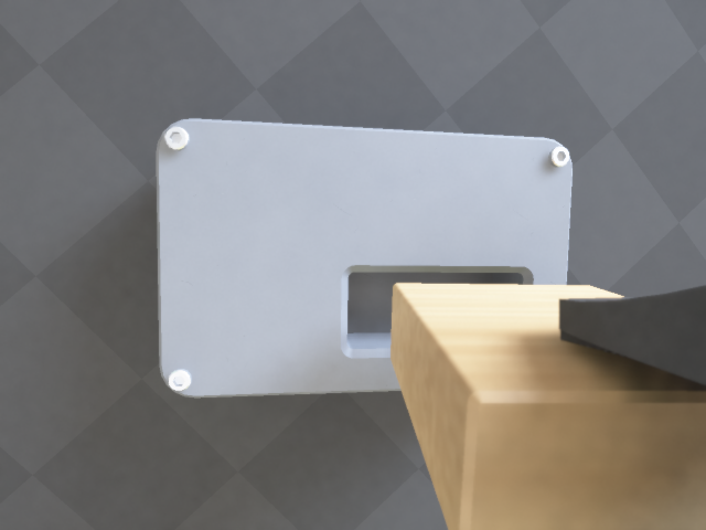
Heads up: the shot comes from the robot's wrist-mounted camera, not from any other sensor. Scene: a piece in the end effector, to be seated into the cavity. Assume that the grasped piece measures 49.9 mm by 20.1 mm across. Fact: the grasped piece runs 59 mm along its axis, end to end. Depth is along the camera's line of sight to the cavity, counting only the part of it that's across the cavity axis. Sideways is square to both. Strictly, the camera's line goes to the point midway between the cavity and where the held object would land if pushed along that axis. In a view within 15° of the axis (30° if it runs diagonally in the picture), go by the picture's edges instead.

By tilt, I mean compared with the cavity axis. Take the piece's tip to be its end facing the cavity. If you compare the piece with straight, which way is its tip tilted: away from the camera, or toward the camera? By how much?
Away from the camera, 3 degrees
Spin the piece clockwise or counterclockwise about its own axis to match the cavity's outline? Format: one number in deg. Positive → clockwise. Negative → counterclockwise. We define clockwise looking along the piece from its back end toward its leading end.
0
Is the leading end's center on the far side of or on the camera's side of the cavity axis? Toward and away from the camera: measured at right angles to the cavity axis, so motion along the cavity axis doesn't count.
Far side
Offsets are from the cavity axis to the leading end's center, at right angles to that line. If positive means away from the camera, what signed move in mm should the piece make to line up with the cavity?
-8 mm
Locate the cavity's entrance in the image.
(439, 311)
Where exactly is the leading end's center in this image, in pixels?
(489, 322)
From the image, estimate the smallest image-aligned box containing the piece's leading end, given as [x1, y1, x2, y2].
[393, 286, 587, 358]
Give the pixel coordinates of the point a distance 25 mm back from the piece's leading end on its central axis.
(539, 361)
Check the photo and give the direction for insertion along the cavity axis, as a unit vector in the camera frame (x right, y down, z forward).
[-0.13, -0.07, 0.99]
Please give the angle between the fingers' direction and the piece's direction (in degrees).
13
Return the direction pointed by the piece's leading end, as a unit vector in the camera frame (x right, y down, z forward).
[-0.04, -0.15, 0.99]
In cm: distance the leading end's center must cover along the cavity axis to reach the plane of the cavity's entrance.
1.2 cm
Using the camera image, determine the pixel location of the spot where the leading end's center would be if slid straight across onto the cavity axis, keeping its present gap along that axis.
(456, 320)
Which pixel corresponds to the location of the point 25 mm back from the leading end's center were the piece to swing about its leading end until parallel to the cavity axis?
(552, 350)
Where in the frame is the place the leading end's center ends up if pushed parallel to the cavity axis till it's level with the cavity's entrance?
(469, 313)
